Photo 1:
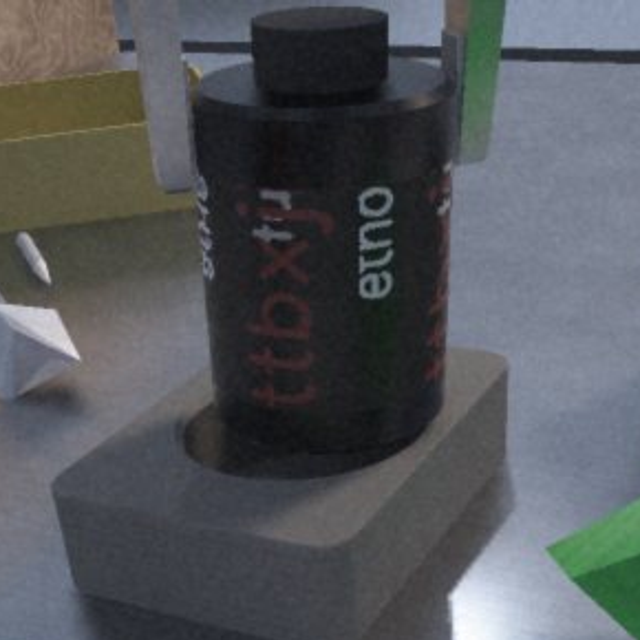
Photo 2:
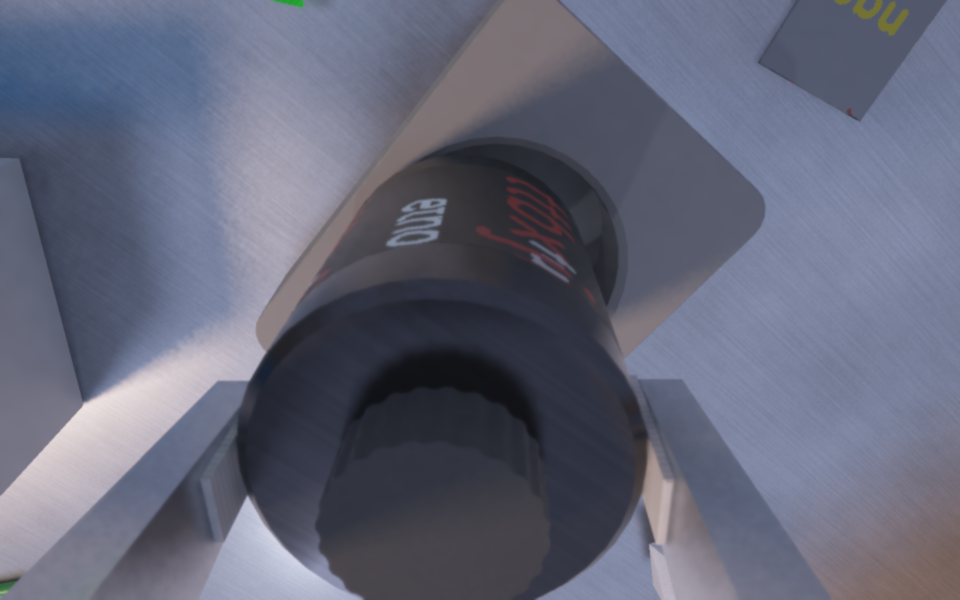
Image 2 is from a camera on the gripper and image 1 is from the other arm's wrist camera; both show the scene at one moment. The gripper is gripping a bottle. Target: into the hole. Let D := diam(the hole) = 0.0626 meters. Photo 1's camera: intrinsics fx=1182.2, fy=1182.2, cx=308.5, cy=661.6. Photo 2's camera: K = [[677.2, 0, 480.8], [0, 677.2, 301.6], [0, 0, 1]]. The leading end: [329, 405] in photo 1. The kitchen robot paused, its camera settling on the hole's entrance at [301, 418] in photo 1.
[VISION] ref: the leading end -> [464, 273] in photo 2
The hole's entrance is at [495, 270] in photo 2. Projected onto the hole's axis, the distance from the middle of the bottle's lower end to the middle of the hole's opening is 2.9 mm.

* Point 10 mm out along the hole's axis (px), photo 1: [297, 382]
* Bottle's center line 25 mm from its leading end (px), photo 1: [326, 310]
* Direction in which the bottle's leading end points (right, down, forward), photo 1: [0.03, 0.80, 0.60]
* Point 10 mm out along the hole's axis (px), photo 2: [496, 286]
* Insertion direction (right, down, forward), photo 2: [-0.02, -0.42, 0.91]
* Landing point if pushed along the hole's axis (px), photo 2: [464, 268]
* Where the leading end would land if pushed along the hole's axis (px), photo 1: [330, 415]
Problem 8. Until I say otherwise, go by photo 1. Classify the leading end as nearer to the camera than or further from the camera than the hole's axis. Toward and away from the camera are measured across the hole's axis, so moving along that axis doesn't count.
Further
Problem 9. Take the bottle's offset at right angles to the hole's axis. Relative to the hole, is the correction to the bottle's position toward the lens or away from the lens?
Toward the lens
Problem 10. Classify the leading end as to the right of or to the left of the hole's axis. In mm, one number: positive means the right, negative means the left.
8
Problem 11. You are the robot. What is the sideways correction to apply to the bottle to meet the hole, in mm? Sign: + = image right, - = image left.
-8 mm
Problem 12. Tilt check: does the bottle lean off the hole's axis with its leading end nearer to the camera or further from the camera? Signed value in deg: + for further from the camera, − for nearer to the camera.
0
